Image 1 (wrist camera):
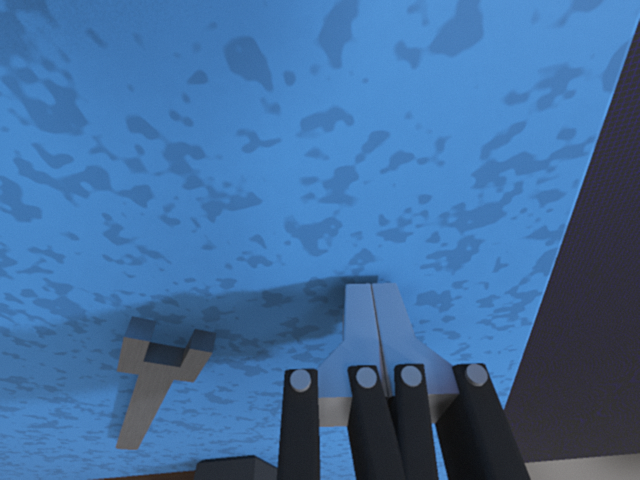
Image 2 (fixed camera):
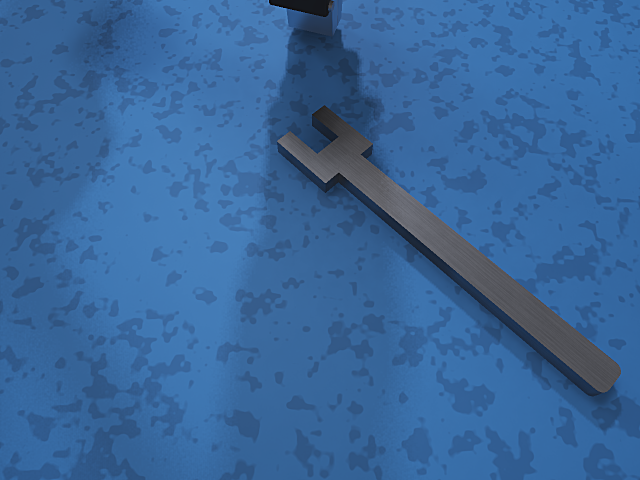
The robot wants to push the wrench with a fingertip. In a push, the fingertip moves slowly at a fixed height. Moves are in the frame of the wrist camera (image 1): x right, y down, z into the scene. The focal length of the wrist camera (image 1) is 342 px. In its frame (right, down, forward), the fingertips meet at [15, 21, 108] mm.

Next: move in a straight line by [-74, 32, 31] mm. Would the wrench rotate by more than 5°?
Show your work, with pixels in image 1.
The push goes from [367, 305] to [175, 369].
In image 1, it goes mostly left.
The center of mass is at [146, 400].
The push's line passes above the center of mass.
Pushing left, above the center of mass, turns it counterclockwise.
Answer: Yes

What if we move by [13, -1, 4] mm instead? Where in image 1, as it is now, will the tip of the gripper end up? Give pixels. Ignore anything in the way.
[405, 301]
